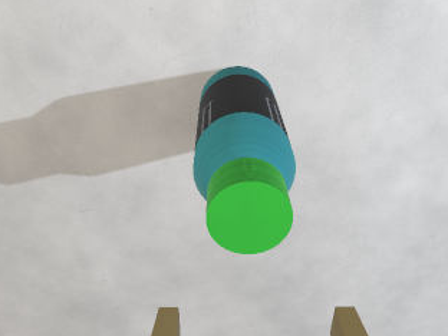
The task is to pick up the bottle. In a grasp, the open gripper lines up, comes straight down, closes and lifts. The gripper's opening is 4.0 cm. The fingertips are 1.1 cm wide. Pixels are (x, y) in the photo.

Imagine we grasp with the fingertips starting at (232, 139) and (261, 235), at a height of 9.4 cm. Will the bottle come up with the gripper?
Yes.
